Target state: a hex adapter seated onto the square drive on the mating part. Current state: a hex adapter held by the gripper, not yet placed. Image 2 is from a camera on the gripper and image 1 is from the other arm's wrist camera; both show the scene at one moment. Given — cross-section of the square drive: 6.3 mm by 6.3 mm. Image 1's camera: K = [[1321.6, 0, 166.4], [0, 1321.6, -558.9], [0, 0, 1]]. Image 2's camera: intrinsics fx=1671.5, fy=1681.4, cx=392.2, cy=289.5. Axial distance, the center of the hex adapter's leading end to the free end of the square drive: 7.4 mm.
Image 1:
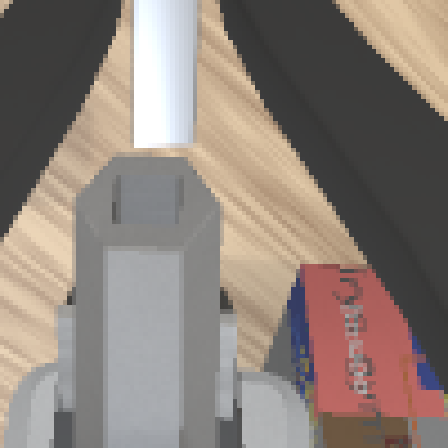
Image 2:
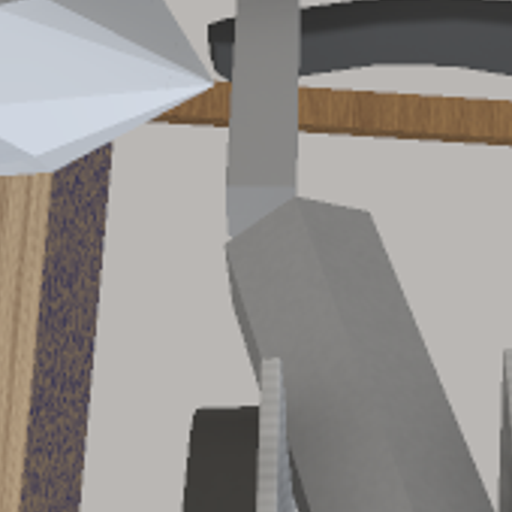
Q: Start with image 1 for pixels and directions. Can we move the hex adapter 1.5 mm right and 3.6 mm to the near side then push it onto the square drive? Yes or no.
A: No. That move goes the wrong way. Swing the hex adapter's tail end 15° to the far side, pivoting on its leading end. Roll it 3° clockwise, as seen from its tail end. Move the hex adapter 1.5 mm right and 3.6 mm to the far side. Then push it straight on.
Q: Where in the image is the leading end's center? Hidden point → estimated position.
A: (147, 199)
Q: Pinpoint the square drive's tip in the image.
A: (162, 117)
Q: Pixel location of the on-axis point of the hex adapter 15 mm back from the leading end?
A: (146, 327)
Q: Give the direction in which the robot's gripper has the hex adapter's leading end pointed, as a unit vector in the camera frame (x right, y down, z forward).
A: [0.01, -0.98, -0.18]
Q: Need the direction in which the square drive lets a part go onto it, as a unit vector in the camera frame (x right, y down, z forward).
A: [0.01, -0.90, -0.43]
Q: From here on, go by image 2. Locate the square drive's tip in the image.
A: (261, 211)
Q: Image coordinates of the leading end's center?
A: (299, 256)
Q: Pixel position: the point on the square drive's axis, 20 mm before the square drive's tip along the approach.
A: (254, 376)
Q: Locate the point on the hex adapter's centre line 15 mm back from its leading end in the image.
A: (344, 380)
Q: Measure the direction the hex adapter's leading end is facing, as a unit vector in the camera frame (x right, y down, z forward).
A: [-0.29, -0.69, 0.67]
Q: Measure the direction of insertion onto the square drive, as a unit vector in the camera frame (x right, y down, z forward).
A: [-0.03, -0.71, 0.70]
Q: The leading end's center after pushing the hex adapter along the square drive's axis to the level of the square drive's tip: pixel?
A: (300, 199)
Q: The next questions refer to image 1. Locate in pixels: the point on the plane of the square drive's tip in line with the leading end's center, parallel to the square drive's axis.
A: (147, 149)
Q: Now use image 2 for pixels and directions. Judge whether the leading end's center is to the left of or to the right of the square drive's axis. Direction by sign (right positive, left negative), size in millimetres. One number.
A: +3.5
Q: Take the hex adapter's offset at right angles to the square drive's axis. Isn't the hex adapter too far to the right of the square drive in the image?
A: Yes
